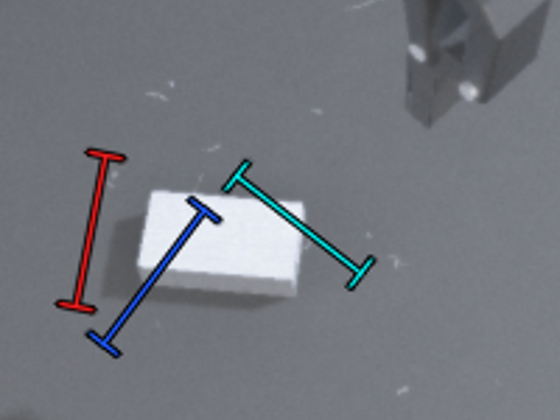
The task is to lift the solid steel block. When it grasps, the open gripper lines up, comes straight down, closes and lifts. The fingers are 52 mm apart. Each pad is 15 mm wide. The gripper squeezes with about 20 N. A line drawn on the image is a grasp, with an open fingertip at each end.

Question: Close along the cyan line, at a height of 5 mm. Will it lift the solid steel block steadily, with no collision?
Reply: No.
